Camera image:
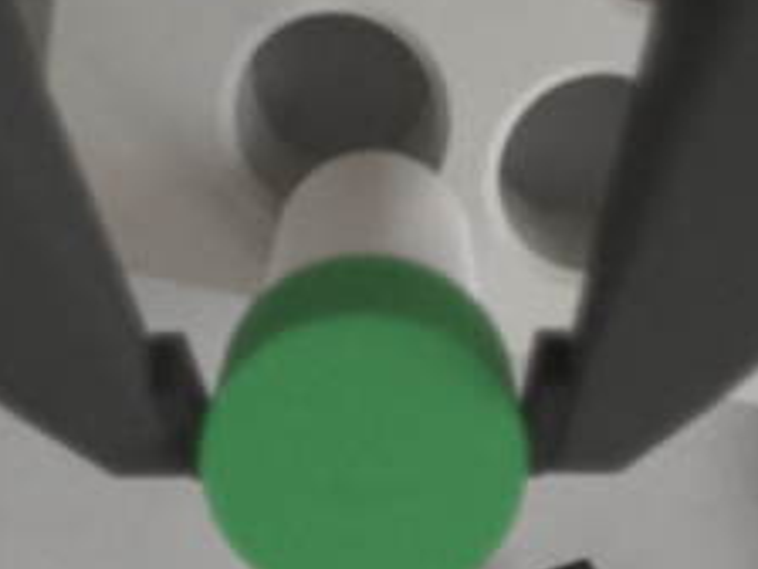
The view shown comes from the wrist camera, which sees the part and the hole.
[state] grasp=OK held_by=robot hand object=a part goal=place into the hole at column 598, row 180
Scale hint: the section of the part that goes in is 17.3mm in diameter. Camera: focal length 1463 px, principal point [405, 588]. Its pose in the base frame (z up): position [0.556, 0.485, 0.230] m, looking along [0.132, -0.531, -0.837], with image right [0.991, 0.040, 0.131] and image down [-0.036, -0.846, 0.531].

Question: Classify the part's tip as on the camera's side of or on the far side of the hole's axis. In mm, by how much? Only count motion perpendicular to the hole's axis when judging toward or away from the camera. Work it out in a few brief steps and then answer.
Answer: Tip at [374, 244], hole at [598, 180]
Gap along the axis ≈ 0.1 mm
Pushed straight in, it lands at [374, 244]
Its miss has a component of 19.1 px away from the camera
Scale that way ≈ 10.97 px/mm
Offset = 19.1 / 10.97 = 1.7 mm
Answer: far side, 1.7 mm

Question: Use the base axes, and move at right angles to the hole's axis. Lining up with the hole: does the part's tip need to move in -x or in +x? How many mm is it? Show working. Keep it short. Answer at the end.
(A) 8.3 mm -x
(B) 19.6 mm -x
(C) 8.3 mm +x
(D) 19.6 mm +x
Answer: Move right ≈ 20.8 mm, along [0.96, 0.24, 0.12]
Move away from the camera ≈ -1.7 mm, along [0.23, -0.97, 0.05]
x: 20.8 × 0.96 + -1.7 × 0.23 = 19.6 mm
Answer: D

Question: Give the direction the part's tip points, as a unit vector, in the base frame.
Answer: [0.13, -0.02, -0.99]

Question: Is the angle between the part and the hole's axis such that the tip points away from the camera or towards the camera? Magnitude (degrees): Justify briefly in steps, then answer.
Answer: Tip at [374, 244]
30 mm back along its center line: [368, 372]
If it were straight, that would be at [368, 372]
The difference has a component of 0.0 px away from the camera
At about 12.84 px/mm, that's 0.0 / 12.84 = 0.0 mm
Its rear end leans asin(0.0 / 30) = 0° that way
Answer: 0 degrees

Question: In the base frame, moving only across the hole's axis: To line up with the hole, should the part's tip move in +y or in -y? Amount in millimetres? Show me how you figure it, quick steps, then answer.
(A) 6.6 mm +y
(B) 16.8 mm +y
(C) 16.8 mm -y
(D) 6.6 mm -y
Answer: Move right ≈ 20.8 mm, along [0.96, 0.24, 0.12]
Move away from the camera ≈ -1.7 mm, along [0.23, -0.97, 0.05]
y: 20.8 × 0.24 + -1.7 × -0.97 = 6.6 mm
Answer: A

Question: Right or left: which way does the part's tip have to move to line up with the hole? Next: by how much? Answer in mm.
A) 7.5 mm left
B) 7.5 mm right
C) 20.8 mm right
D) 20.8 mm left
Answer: C

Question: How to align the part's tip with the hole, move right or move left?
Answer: right

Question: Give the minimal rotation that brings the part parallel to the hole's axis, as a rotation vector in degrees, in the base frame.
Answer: [0, 0, 0]

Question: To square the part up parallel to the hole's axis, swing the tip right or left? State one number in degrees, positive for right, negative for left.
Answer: 0
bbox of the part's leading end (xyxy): [288, 158, 459, 326]
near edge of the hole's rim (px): [584, 78]
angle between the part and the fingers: 44 degrees
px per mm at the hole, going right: 11.4
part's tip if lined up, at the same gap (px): [598, 180]
